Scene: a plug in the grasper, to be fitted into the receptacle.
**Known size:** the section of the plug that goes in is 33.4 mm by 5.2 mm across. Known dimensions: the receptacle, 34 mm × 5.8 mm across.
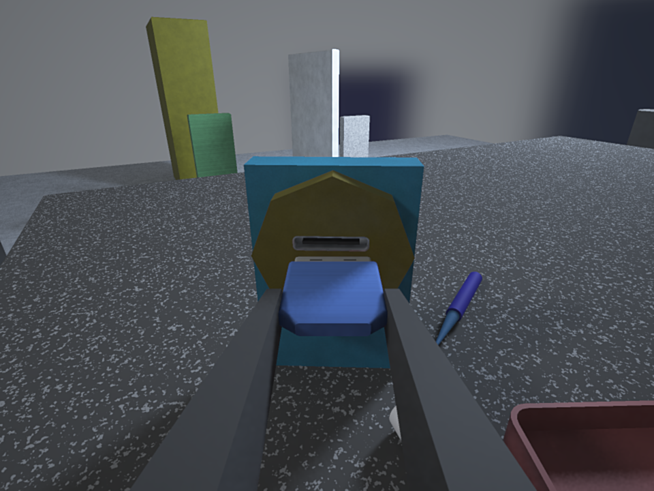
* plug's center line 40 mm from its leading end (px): (333, 317)
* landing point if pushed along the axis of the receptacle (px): (333, 251)
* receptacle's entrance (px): (330, 243)
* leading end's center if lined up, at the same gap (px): (329, 253)
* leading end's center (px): (333, 261)
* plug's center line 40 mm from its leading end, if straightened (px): (329, 315)
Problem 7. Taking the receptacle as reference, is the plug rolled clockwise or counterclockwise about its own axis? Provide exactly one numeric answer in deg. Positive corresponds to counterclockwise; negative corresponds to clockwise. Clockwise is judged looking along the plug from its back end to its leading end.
0
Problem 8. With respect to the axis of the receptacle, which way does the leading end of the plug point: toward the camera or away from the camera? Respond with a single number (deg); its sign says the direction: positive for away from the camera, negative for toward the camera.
-1
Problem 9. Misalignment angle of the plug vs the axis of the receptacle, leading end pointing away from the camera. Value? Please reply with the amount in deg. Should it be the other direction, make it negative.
-1
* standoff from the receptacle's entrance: 10.1 mm
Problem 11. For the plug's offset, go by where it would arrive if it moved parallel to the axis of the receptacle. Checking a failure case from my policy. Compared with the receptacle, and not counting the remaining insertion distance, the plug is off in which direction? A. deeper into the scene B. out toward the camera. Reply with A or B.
A
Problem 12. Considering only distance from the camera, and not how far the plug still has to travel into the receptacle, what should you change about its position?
Move it closer to the camera
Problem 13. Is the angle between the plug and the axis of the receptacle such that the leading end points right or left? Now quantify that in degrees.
left, 2°
